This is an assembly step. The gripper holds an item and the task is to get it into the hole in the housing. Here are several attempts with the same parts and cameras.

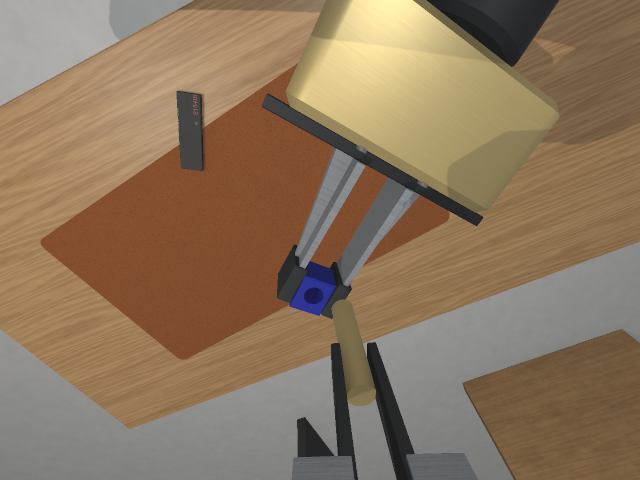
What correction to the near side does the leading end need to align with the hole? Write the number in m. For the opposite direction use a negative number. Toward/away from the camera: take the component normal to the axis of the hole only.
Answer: -0.0007
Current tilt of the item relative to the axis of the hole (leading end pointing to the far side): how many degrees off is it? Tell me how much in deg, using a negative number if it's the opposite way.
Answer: 1.6
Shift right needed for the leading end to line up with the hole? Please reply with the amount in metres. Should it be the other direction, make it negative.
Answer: -0.0131

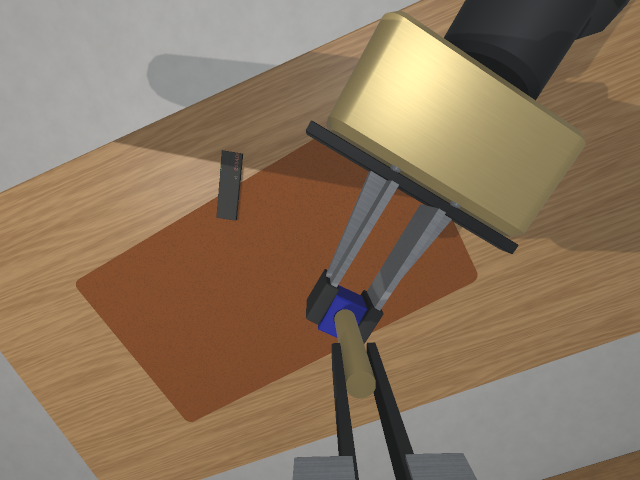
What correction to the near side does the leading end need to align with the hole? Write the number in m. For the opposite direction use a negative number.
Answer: -0.0025
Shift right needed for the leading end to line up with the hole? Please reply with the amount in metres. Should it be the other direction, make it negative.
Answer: -0.0005

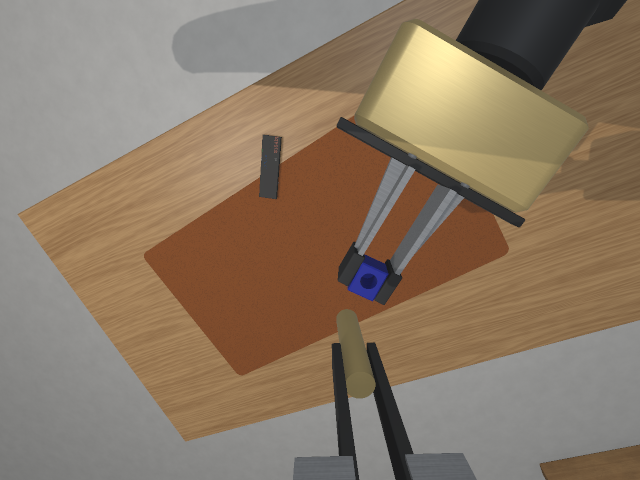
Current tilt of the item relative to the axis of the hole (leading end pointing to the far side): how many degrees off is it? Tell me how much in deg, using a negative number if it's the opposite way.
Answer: 4.0
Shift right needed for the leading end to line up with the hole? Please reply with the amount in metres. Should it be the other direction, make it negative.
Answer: 0.0133

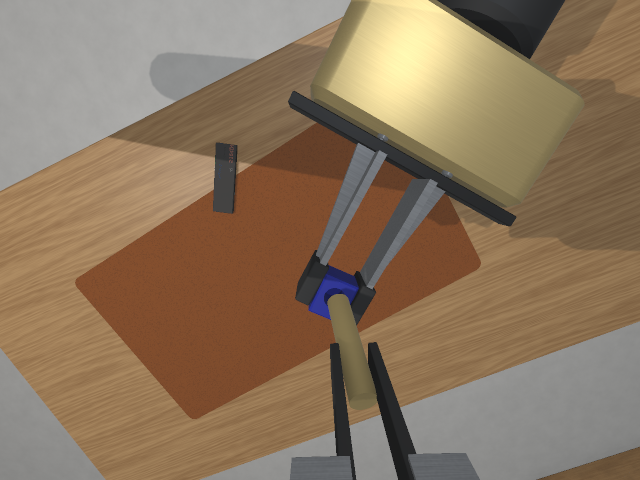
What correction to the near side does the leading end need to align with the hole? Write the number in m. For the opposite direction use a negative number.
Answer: 0.0003
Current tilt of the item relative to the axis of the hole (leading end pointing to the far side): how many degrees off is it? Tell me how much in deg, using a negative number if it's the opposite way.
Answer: -21.3
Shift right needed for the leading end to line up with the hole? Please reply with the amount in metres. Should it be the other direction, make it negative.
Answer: -0.0014

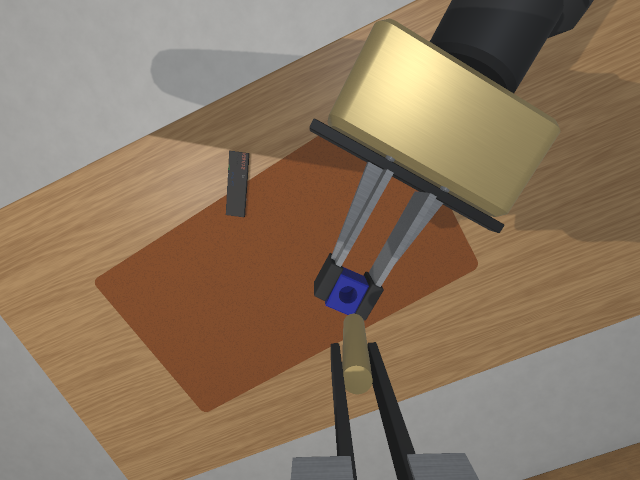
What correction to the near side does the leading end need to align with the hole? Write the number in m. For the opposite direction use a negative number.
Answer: 0.0047
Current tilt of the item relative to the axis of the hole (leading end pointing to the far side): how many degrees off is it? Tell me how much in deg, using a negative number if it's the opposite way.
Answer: 6.2

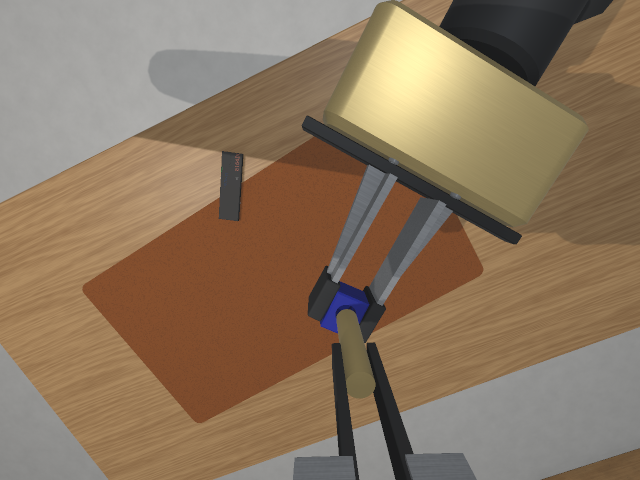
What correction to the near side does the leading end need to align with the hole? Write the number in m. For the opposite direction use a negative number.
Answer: 0.0000
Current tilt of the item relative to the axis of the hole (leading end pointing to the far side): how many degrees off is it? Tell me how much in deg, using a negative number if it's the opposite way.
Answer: 0.0
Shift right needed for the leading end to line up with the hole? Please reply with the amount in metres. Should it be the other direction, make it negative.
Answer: 0.0000

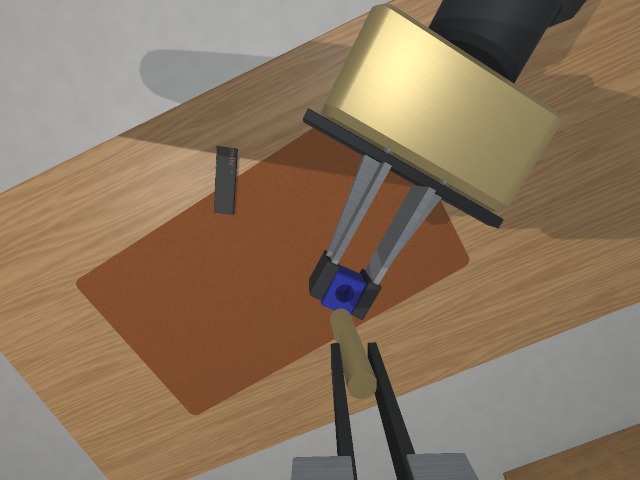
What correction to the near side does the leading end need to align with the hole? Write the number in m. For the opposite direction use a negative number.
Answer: 0.0037
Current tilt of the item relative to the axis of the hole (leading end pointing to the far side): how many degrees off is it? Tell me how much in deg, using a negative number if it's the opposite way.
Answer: -1.0
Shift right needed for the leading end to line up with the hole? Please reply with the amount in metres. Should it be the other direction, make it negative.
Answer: 0.0057

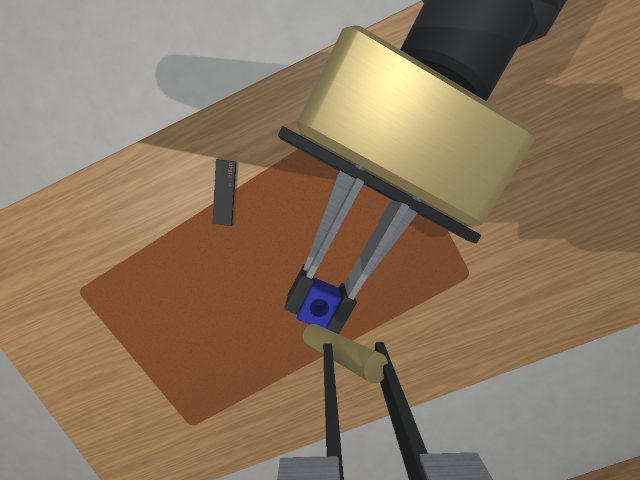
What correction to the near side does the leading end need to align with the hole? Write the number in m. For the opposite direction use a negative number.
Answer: 0.0047
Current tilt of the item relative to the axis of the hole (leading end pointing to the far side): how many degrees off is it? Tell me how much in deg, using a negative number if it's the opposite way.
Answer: 13.0
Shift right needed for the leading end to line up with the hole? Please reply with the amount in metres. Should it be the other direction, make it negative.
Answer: 0.0034
